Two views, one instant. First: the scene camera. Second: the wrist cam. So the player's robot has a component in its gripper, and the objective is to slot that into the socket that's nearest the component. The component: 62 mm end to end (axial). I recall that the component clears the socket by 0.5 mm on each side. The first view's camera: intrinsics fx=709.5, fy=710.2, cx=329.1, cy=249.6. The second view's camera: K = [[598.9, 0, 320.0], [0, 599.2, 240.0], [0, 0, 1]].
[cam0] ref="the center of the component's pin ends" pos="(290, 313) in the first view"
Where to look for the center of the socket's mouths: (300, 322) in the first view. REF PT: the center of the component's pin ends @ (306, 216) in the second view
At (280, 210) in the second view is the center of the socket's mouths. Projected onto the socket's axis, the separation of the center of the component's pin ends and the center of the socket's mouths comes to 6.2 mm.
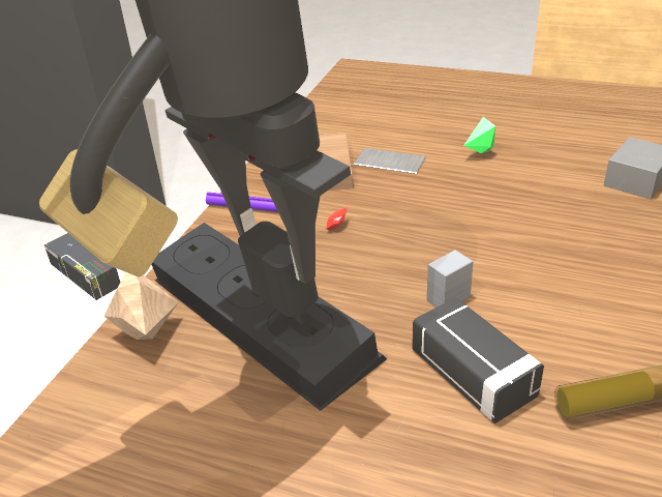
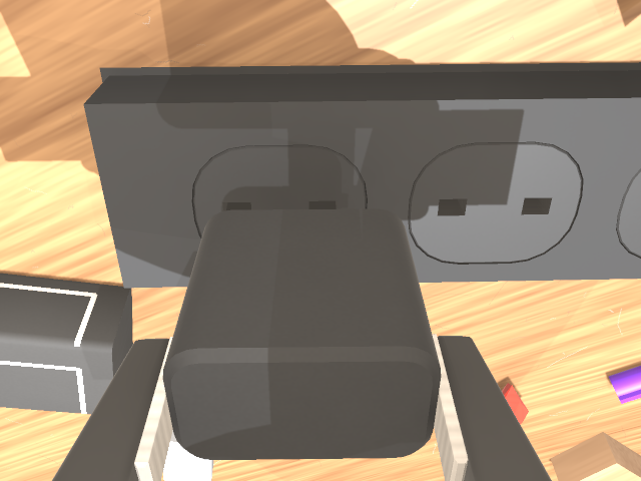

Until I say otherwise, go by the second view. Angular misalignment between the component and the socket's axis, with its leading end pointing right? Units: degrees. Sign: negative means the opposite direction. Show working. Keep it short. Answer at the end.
Leading end at (306, 216)
50 mm back along its center line: (303, 358)
If it were straight, that would be at (308, 357)
The difference has a component of 4.2 px left
At about 5.66 px/mm, that's 4.2 / 5.66 = 0.7 mm
Its rear end leans asin(0.7 / 50) = 1° that way, so its leading end points right
Answer: 1

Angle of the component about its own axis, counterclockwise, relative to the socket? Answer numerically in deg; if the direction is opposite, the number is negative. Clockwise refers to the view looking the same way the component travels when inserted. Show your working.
Across its leading end, its midline runs from (248, 216) to (363, 215)
Matched to the socket, that would run from (248, 216) to (363, 215)
So it's rolled about 0°
Answer: 0

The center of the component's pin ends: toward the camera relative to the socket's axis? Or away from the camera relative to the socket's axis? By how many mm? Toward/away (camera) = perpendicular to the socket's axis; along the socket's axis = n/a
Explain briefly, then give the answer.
The second view: leading end at (306, 216), socket at (280, 210)
The first view: leading end at (290, 313), socket at (300, 322)
Let g be the gap along the axis, d the offset away from the second view's camera, and s the offset to the right in the second view
s ≈ 6.5 mm
In the second view it looks 1.1 mm out along the axis: 0.49 g + 0.87 d - 0.04 s = 1.1
In the first view it looks -4.9 mm across the axis (right is positive): 0.88 d - 0.48 s = -4.9
Solving: g = 6.4 mm, d = -2.0 mm
Answer: toward, 2.0 mm

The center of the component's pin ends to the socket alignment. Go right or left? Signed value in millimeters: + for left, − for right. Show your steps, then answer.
Leading end at (306, 216), socket at (280, 210)
Gap along the axis ≈ 6.2 mm
Pushed straight in, it lands at (306, 204)
Its miss has a component of 25.4 px right
Scale that way ≈ 3.9 px/mm
Offset = 25.4 / 3.9 = 6.5 mm
Answer: 6.5
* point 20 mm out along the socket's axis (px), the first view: (294, 301)
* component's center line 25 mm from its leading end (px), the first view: (283, 286)
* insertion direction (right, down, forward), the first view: [0.15, 0.74, 0.66]
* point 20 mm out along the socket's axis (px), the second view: (277, 253)
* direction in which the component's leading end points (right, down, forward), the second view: [-0.01, -0.54, 0.84]
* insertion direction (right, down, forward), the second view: [-0.03, -0.53, 0.85]
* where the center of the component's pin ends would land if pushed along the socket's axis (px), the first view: (291, 319)
